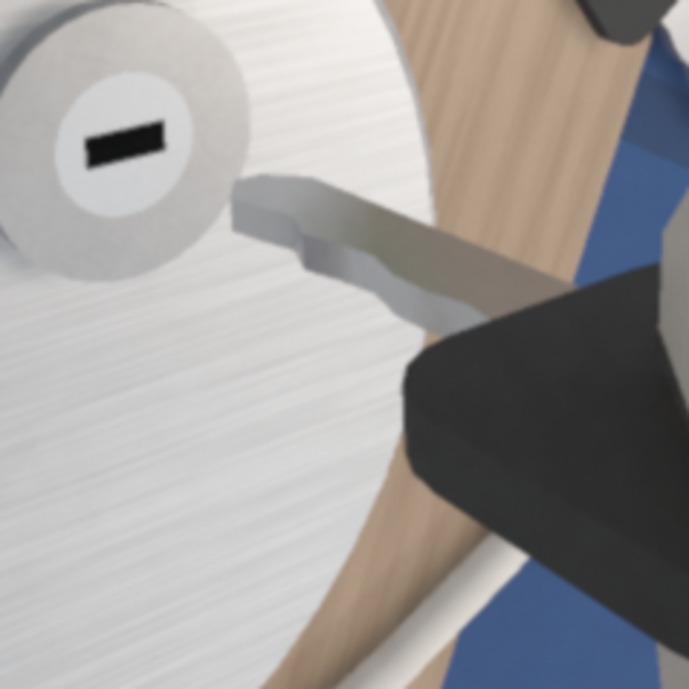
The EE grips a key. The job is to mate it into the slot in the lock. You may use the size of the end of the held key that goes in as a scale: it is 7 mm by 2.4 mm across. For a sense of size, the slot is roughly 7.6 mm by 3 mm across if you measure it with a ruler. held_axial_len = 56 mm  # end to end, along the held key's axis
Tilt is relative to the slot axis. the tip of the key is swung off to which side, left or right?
left
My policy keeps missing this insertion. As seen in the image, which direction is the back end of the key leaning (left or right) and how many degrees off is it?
Right, 2.5 degrees
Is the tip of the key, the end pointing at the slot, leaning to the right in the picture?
No
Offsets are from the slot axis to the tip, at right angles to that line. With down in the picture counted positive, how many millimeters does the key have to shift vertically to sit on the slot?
4 mm
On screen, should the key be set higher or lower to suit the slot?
lower
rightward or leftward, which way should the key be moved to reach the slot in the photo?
rightward
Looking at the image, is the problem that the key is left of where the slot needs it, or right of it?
It's left of it.
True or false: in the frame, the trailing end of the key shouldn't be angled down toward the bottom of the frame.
False
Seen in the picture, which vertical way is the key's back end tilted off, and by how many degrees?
Up, 3.6°
